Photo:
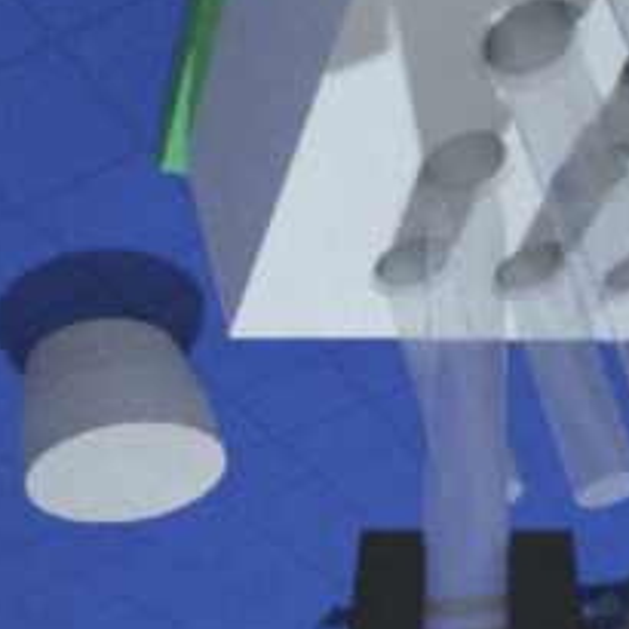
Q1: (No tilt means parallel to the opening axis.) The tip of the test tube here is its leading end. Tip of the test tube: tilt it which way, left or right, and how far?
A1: 16° to the left
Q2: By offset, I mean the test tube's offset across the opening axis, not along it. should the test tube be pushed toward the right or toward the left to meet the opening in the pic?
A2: toward the right
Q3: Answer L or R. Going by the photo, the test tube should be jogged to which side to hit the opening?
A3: R
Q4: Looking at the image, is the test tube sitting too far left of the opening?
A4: Yes
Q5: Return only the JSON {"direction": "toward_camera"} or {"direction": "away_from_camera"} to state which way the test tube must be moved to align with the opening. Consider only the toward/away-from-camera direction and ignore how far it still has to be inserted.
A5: {"direction": "toward_camera"}
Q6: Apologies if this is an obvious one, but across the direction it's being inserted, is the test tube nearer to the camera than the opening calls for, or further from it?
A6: further
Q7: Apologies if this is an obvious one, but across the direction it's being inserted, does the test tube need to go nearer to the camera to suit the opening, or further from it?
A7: nearer
